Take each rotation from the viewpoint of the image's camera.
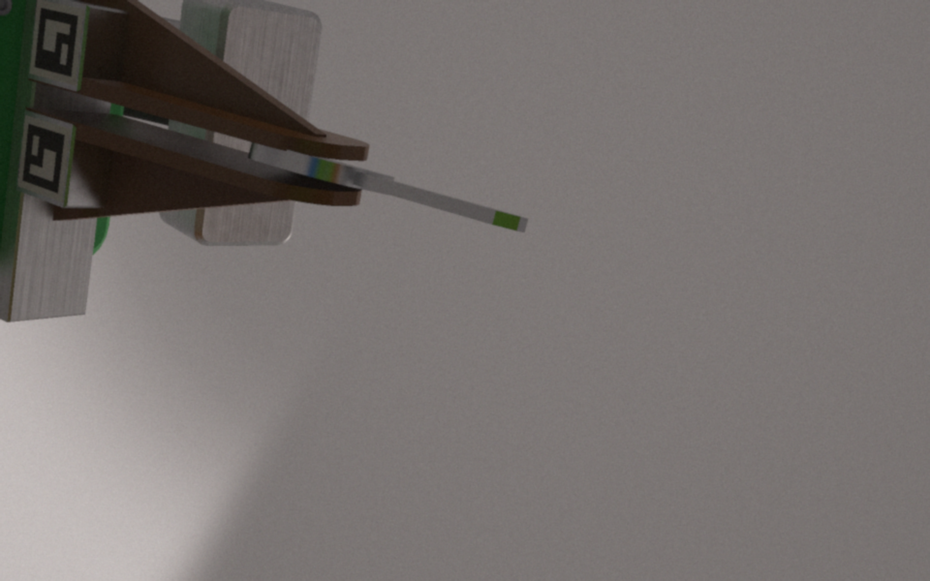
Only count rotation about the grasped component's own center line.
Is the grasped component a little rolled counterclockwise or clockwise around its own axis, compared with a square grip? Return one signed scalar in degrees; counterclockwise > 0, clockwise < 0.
-7.4

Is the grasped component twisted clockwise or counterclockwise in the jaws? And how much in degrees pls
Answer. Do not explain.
clockwise, 7.4°

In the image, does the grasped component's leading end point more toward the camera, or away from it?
toward
